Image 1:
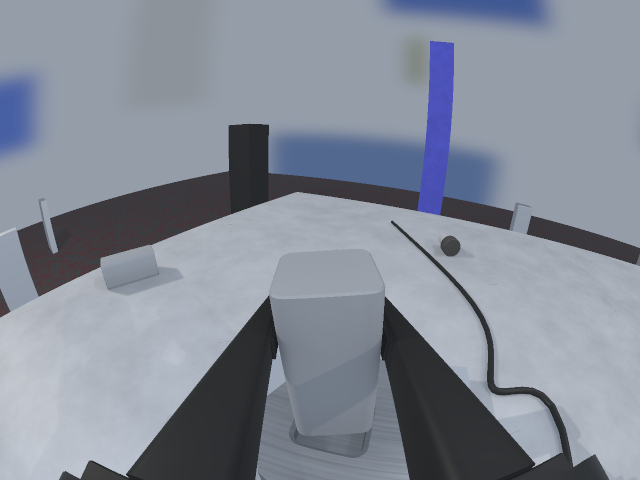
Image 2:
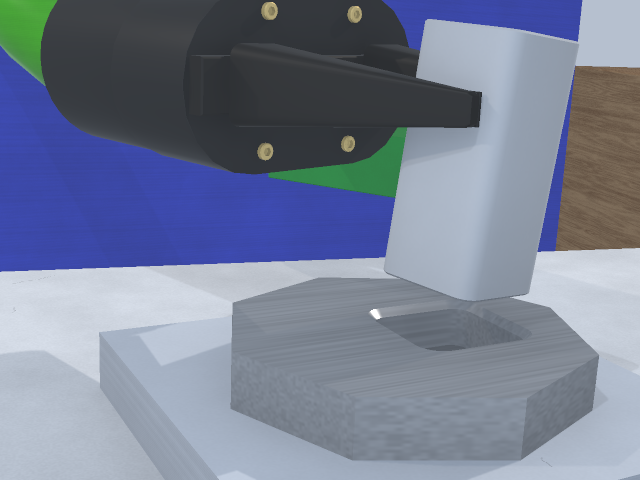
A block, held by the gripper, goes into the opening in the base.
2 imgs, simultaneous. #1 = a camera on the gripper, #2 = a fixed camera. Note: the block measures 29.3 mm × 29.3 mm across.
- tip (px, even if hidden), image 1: (333, 406)
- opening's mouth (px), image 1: (334, 420)
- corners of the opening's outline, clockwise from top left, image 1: (311, 388), (372, 400), (361, 455), (290, 438)
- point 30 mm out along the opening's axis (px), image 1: (340, 380)
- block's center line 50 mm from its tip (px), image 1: (328, 310)
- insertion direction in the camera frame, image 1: [-0.04, 0.92, 0.38]
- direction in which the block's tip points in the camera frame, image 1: [0.06, 0.94, 0.34]
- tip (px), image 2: (455, 282)
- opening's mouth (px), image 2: (448, 323)
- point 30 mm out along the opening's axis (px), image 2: (457, 210)
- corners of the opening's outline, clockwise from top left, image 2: (368, 312), (461, 300), (531, 335), (432, 350)
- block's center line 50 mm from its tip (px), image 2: (491, 88)
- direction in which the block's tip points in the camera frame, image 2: [-0.15, 0.97, 0.20]
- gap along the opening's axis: 11.0 mm
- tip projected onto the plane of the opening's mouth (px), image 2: (452, 323)
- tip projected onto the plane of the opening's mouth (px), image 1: (331, 419)
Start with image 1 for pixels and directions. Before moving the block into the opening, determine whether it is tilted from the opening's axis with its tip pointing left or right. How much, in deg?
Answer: right, 6 deg
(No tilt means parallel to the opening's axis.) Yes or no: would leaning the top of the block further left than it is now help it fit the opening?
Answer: no
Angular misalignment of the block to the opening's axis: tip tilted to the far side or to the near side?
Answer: near side
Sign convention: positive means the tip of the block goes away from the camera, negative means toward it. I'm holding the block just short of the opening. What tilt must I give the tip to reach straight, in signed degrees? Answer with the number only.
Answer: 2
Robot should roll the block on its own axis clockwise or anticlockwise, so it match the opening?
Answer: clockwise
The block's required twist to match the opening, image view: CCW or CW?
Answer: CW
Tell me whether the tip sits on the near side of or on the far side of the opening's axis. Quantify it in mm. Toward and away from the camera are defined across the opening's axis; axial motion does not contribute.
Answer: far side, 0.3 mm
